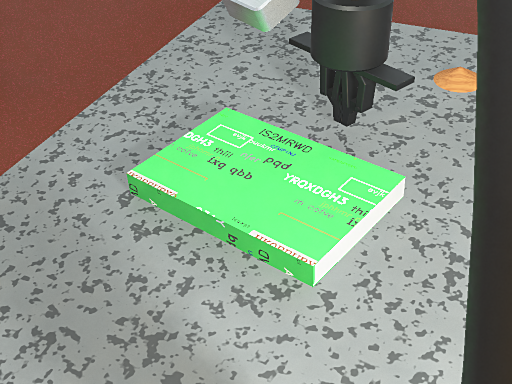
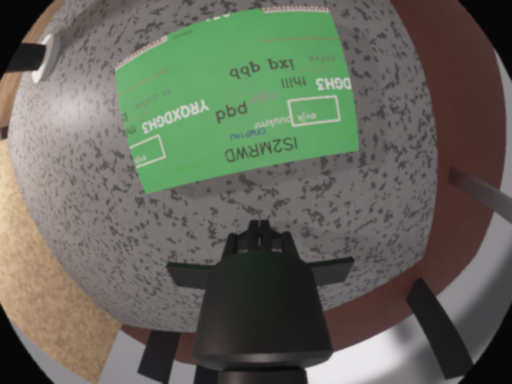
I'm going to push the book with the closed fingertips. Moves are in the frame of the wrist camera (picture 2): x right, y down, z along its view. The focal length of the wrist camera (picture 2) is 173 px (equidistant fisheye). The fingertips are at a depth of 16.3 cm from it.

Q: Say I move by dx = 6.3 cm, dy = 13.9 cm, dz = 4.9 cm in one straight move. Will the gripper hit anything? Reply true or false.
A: false

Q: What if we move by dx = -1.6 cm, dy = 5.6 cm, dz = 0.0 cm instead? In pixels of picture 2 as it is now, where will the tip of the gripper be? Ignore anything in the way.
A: (243, 276)
